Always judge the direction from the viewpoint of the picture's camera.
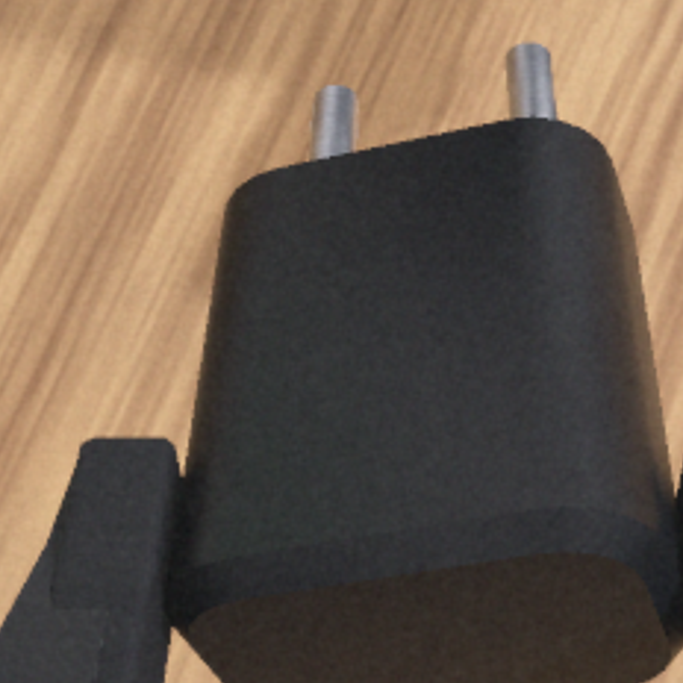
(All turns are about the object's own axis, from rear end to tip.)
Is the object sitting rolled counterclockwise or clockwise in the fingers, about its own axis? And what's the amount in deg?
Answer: counterclockwise, 16 degrees
